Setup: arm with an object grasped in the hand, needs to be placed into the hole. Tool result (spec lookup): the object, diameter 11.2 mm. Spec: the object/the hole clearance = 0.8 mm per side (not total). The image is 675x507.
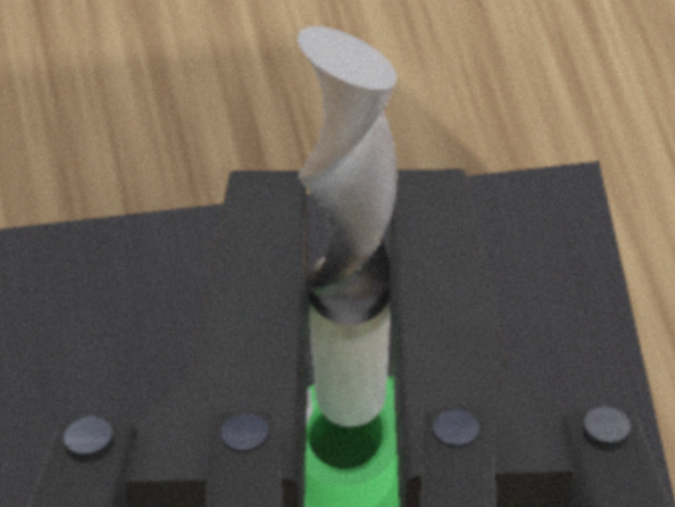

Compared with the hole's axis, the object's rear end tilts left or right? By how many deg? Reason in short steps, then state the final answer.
Bottom at (350, 395)
50 mm back along its center line: (349, 252)
If it were straight, that would be at (352, 285)
The difference has a component of 4.3 px left
At about 8.04 px/mm, that's 4.3 / 8.04 = 0.5 mm
Its rear end leans asin(0.5 / 50) = 1° that way, so its bottom points right
Answer: left, 1 degree
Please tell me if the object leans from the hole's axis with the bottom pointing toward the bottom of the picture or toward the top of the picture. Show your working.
Bottom at (350, 395)
50 mm back along its center line: (349, 252)
If it were straight, that would be at (352, 285)
The difference has a component of 34.0 px toward the top of the picture
At about 7.48 px/mm, that's 34.0 / 7.48 = 4.5 mm
Its rear end leans asin(4.5 / 50) = 5° that way, so its bottom points toward the bottom of the picture
Answer: down
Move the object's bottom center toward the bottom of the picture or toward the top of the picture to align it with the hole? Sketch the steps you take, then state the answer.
Bottom at (350, 395), hole at (345, 430)
Gap along the axis ≈ 8.9 mm
Pushed straight in, it lands at (350, 410)
Its miss has a component of 20.2 px toward the top of the picture
Scale that way ≈ 5.91 px/mm
Offset = 20.2 / 5.91 = 3.4 mm
Answer: down
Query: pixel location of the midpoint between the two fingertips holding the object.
(348, 230)
